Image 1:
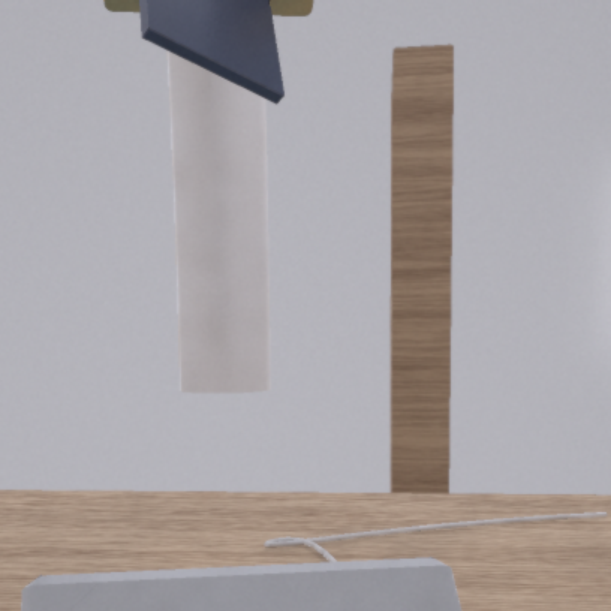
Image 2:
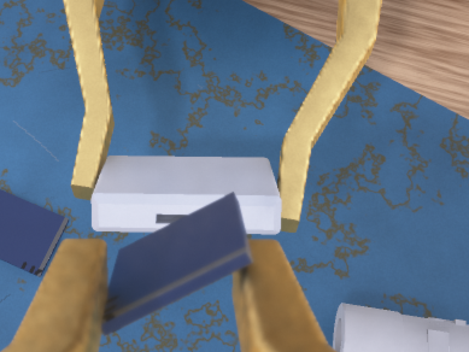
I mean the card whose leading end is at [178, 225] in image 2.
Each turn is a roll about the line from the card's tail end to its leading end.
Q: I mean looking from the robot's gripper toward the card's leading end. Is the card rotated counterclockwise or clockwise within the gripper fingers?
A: Counterclockwise
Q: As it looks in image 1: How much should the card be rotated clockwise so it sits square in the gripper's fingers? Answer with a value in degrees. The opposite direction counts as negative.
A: -28
